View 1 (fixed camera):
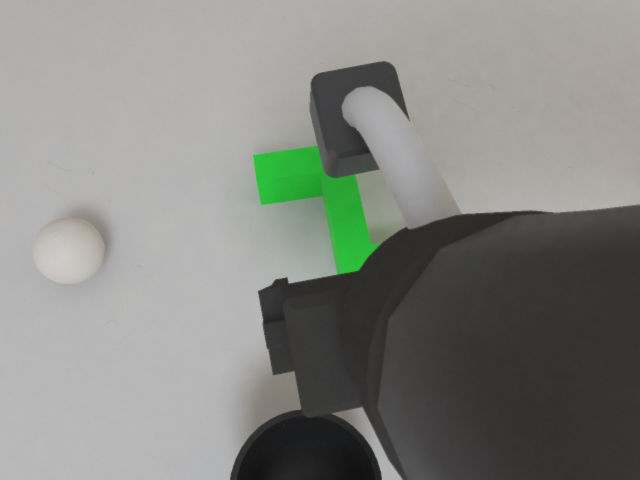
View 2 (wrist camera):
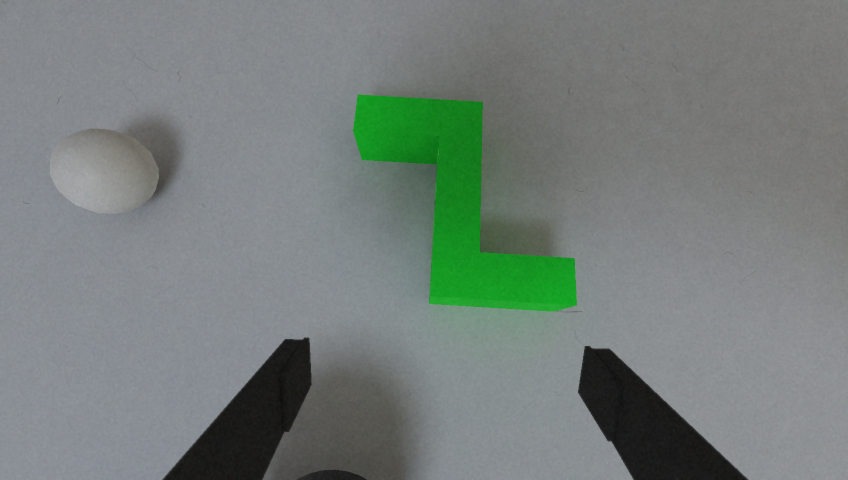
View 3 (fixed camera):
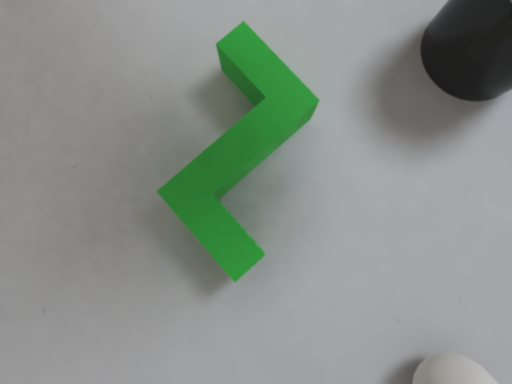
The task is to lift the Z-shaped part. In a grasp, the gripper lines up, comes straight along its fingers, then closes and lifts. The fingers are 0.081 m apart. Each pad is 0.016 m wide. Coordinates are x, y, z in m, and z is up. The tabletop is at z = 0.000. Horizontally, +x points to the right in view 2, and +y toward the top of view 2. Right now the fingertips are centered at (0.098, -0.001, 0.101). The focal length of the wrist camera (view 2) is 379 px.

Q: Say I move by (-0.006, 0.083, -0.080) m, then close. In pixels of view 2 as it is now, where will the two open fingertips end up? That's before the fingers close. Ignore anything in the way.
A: (351, 201) and (494, 206)

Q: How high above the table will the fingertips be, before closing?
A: 0.021 m

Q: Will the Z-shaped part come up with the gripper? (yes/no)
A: yes

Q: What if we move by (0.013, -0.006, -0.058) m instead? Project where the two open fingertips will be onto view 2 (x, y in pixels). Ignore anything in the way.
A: (375, 372) and (558, 377)

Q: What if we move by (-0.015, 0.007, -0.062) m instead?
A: (316, 341) and (492, 346)

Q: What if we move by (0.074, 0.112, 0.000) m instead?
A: (528, 54) and (740, 60)

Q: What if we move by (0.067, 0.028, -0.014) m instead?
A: (516, 278) and (742, 285)
